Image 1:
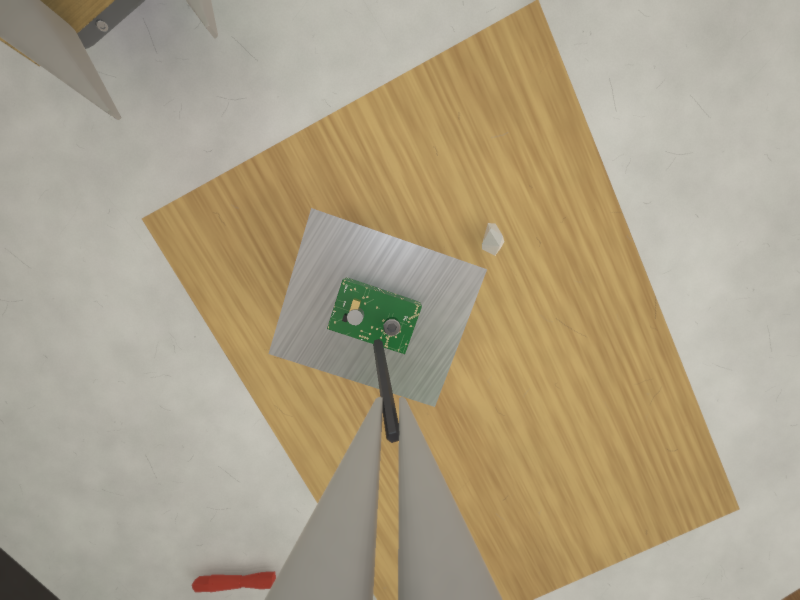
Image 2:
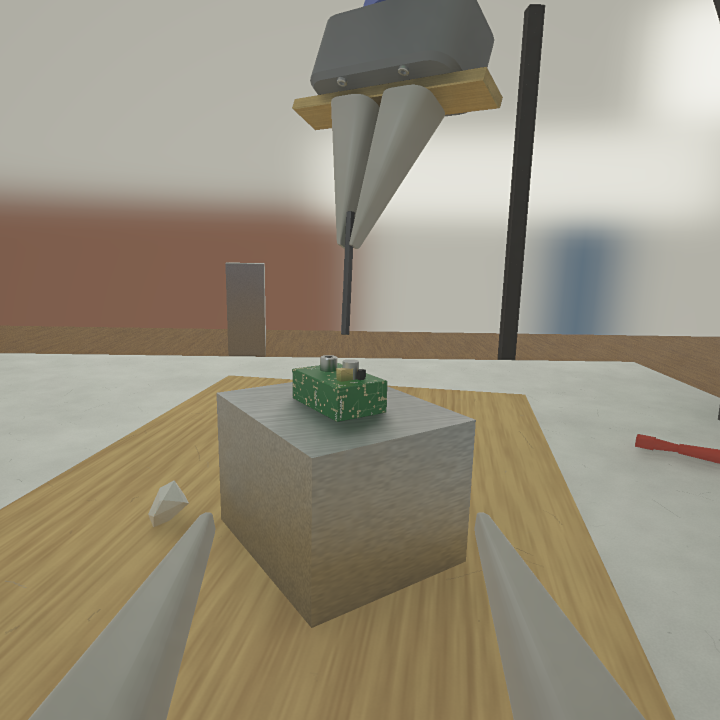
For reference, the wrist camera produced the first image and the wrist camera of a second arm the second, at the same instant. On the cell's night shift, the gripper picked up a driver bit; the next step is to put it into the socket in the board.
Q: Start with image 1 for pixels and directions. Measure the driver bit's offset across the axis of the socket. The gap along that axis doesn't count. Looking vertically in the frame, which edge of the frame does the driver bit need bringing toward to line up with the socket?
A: The top edge
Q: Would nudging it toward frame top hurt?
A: No
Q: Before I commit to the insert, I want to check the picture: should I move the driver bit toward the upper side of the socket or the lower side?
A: Move it toward the upper side in the picture.
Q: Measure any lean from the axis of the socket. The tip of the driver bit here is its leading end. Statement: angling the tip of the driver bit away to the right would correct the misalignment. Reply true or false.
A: true
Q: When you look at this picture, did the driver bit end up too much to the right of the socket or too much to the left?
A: left
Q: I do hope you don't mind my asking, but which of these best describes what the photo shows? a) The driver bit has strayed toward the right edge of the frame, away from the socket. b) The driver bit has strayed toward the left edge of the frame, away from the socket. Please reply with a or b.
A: b
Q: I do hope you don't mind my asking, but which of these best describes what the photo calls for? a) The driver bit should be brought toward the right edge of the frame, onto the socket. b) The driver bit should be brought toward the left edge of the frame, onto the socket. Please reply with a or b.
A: a
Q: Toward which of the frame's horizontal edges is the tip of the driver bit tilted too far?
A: Toward the top edge
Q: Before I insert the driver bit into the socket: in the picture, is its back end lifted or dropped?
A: Dropped
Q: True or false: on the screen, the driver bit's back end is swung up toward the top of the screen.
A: False
